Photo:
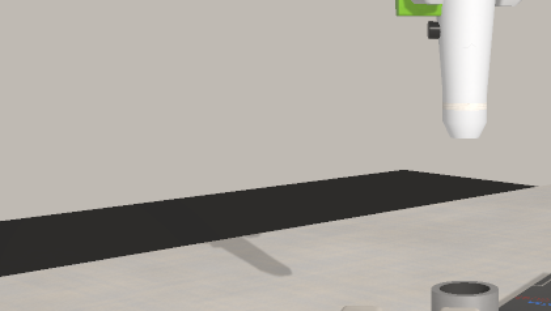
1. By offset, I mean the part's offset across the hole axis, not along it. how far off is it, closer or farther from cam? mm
farther, 36 mm
